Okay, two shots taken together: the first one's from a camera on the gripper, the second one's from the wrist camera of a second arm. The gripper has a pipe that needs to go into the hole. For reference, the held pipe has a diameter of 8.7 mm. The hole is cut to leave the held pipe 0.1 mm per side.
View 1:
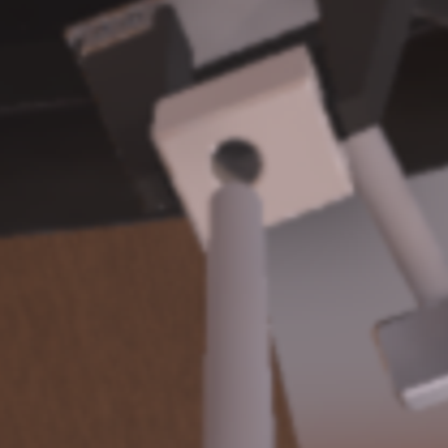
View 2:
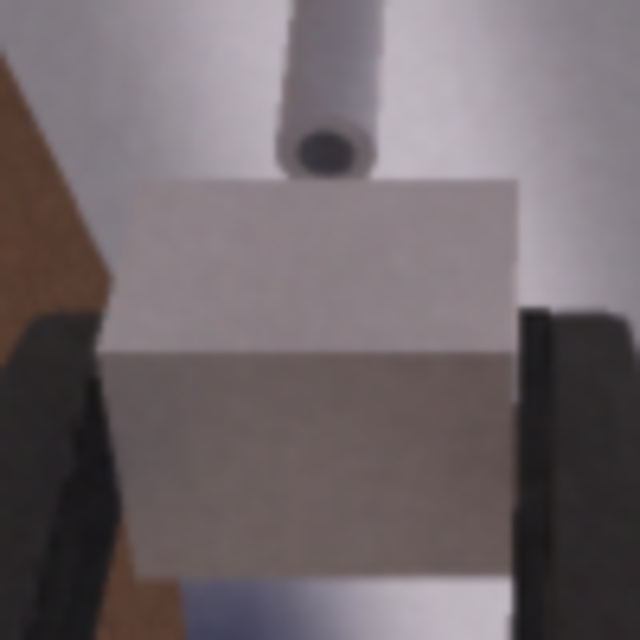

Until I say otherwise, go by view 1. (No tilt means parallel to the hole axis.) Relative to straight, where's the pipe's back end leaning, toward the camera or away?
It's leaning away from the camera.
